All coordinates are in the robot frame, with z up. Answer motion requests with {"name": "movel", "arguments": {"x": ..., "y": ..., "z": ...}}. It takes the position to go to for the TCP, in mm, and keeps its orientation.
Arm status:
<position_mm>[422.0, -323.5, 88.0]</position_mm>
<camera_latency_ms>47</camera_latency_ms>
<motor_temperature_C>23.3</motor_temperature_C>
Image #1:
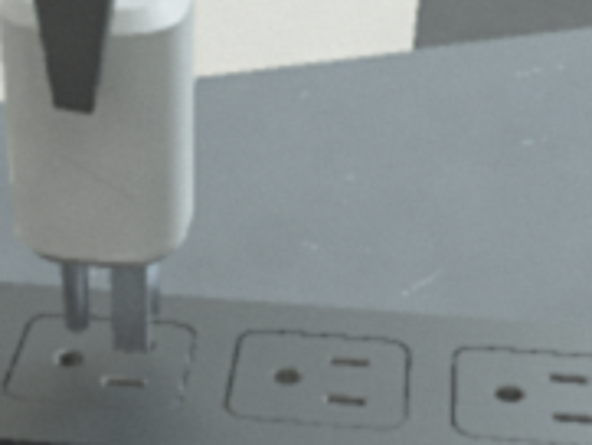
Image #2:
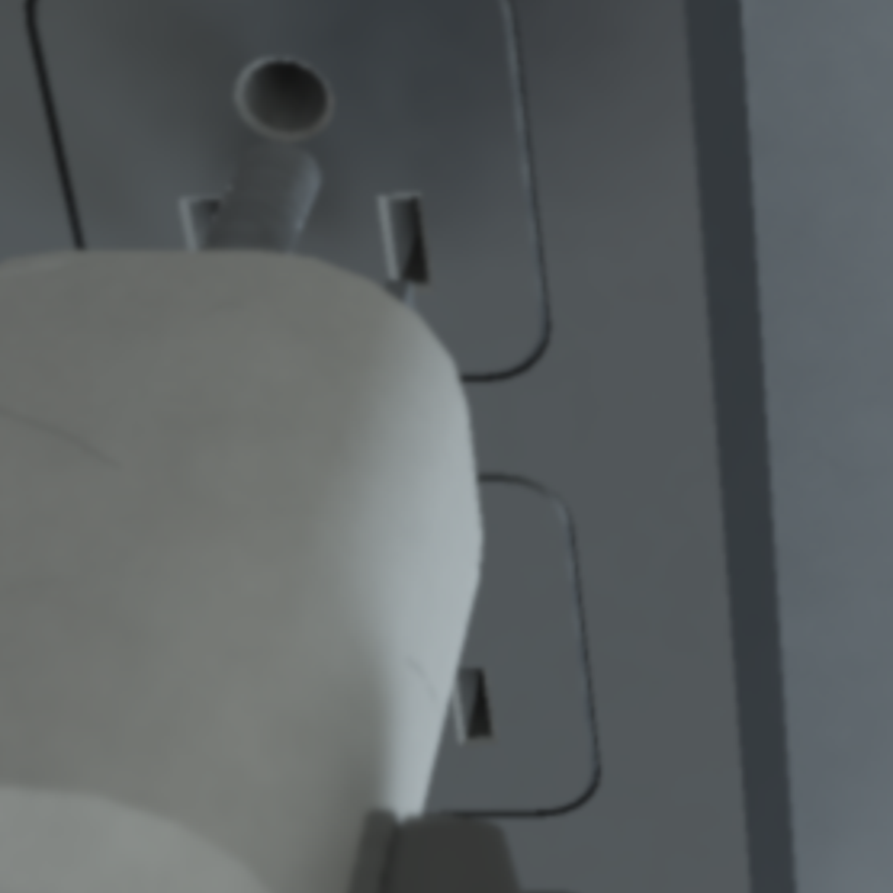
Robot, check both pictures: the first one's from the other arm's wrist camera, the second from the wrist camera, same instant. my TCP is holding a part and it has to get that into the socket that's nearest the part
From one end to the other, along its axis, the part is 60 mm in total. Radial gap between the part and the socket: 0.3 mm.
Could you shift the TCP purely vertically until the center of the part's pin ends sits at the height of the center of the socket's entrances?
{"name": "movel", "arguments": {"x": 422.0, "y": -323.5, "z": 82.1}}
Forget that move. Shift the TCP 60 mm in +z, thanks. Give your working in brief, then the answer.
Now at [422.0, -323.5, 88.0]
Move by [0.0, 0.0, 60.0]
x: 422.0 + 0.0 = 422.0
y: -323.5 + 0.0 = -323.5
z: 88.0 + 60.0 = 148.0
Answer: {"name": "movel", "arguments": {"x": 422.0, "y": -323.5, "z": 148.0}}
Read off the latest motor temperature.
23.3 C
